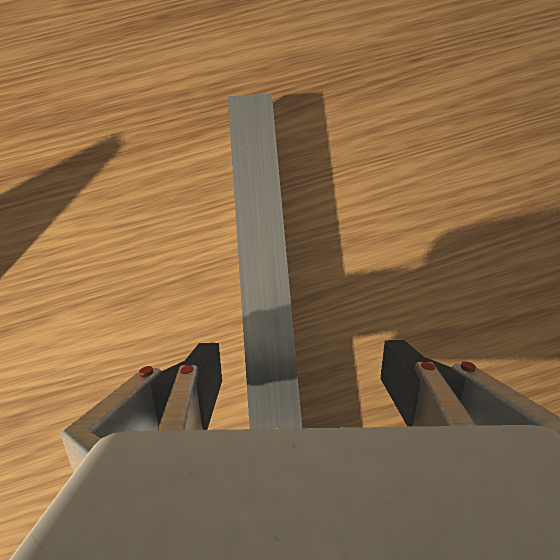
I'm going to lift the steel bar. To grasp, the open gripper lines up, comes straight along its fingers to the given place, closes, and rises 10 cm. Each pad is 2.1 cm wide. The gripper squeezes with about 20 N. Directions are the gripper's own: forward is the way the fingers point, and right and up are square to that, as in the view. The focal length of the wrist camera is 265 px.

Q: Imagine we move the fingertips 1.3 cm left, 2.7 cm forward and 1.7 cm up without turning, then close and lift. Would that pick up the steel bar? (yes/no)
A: yes
